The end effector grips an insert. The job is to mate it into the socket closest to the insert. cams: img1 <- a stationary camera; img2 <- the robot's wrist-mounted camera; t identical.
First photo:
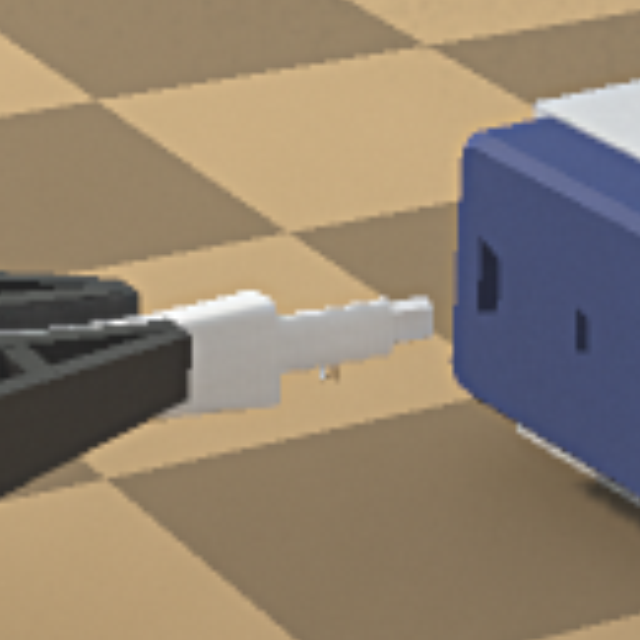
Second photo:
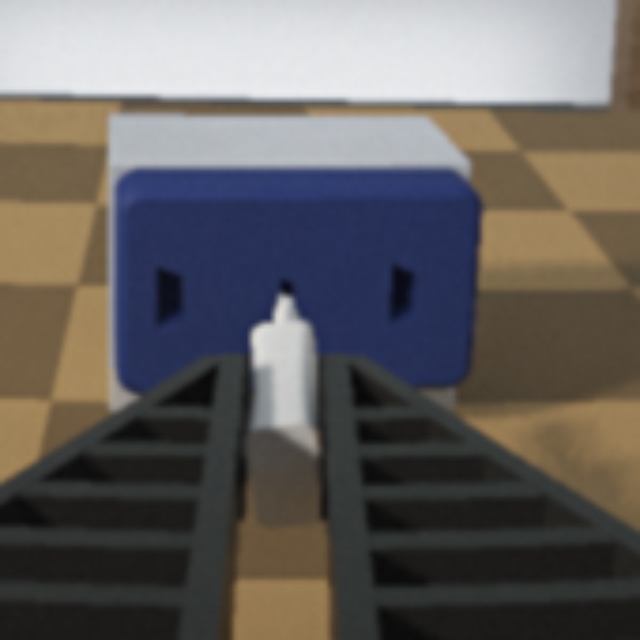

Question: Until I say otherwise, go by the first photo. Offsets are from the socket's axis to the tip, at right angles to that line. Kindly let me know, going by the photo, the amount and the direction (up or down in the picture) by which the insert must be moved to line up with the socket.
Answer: Down, 5.3 mm
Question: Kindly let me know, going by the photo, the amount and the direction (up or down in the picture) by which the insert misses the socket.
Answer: Up, 5.3 mm
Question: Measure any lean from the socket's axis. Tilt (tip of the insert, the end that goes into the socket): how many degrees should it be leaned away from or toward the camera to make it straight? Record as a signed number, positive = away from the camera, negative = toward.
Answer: 7°
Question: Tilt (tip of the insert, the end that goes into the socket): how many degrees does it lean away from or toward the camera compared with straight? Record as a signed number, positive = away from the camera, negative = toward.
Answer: -7°
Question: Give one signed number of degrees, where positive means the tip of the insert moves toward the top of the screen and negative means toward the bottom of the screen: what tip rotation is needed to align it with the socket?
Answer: 4
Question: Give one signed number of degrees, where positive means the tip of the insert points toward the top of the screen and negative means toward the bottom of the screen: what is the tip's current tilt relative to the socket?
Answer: -4
